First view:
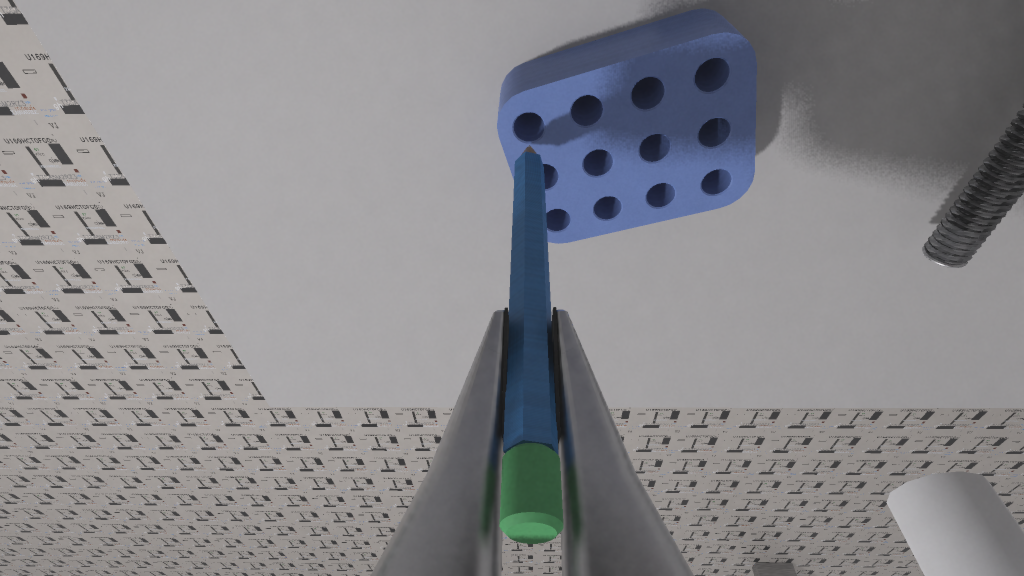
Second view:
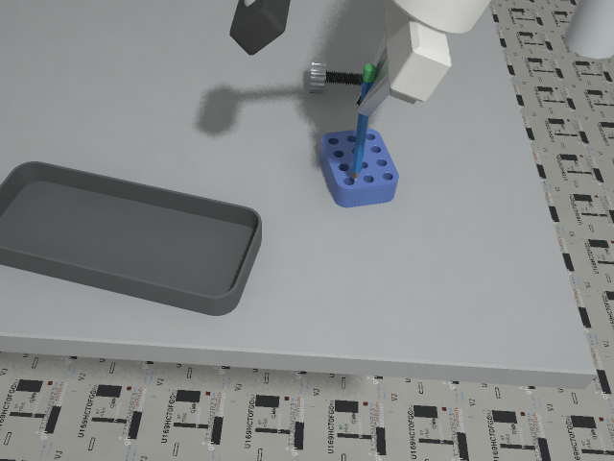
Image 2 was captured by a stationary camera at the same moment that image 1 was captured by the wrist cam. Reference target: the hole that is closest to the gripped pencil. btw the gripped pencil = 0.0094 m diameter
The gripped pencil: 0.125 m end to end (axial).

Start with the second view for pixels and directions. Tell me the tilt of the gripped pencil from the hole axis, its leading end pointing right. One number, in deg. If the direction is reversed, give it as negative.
1.2
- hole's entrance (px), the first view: (529, 127)
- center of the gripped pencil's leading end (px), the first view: (529, 146)
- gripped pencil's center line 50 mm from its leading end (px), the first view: (529, 233)
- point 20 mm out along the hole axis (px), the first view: (529, 157)
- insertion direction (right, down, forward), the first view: [0.02, -0.68, 0.73]
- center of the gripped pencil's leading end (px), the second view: (355, 180)
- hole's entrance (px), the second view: (348, 181)
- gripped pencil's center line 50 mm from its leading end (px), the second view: (360, 139)
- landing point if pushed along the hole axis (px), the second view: (355, 181)
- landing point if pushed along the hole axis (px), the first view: (529, 144)
